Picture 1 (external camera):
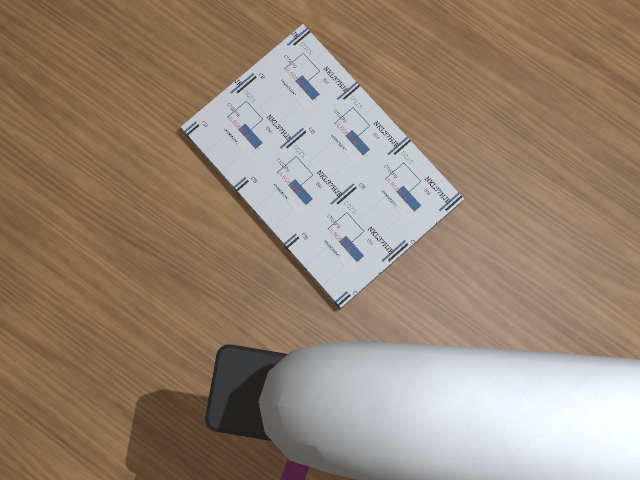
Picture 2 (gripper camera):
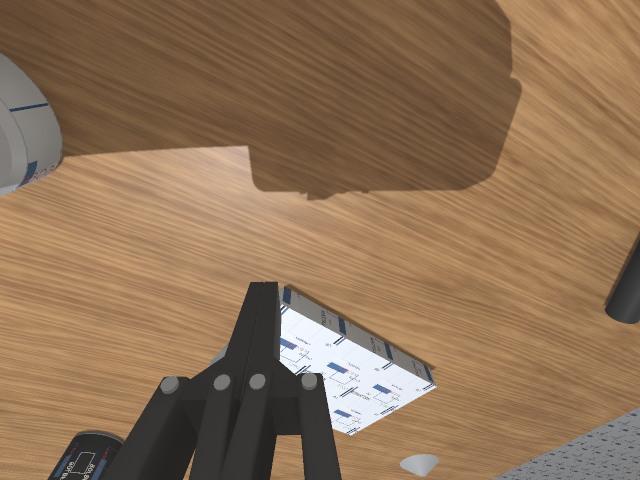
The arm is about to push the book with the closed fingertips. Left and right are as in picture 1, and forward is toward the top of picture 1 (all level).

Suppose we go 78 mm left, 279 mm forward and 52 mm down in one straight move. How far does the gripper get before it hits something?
All the way
